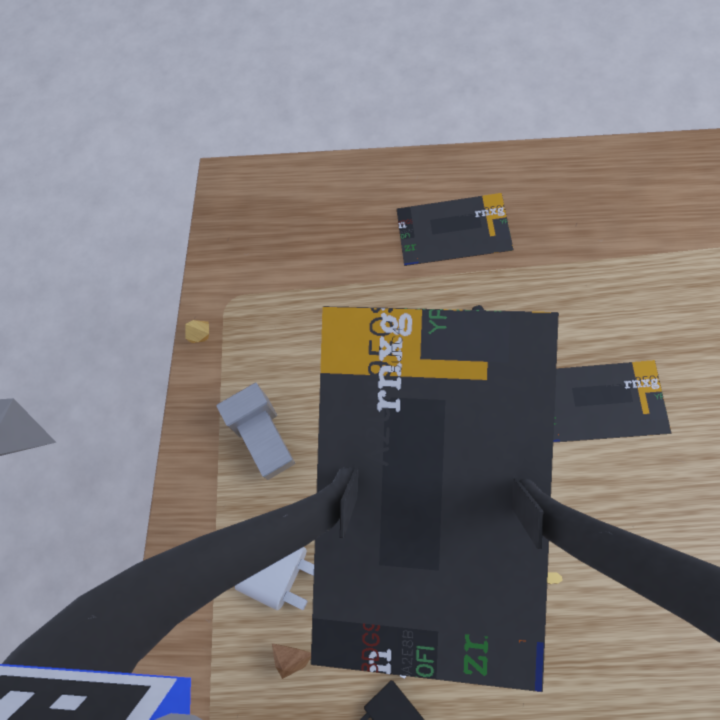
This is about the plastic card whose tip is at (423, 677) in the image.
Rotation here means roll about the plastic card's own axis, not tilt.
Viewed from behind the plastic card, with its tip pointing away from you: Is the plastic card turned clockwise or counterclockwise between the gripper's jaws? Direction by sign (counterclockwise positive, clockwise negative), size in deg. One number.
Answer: -6
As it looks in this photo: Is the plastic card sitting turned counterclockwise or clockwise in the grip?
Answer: clockwise
